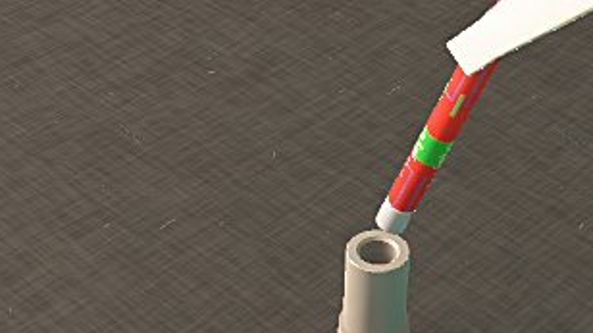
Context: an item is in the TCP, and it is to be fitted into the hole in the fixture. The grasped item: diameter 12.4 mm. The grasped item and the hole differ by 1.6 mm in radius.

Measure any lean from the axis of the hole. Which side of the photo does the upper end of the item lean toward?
The right.
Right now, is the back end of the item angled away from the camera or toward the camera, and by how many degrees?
Toward the camera, 6 degrees
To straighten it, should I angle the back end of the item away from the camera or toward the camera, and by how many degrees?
Away from the camera, 6 degrees
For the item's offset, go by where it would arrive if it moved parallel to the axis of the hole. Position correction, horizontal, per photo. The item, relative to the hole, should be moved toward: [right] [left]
Left
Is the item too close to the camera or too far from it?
Too close
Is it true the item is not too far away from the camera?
Yes
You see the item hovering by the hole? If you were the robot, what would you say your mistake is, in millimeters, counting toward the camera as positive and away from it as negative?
+3.6 mm
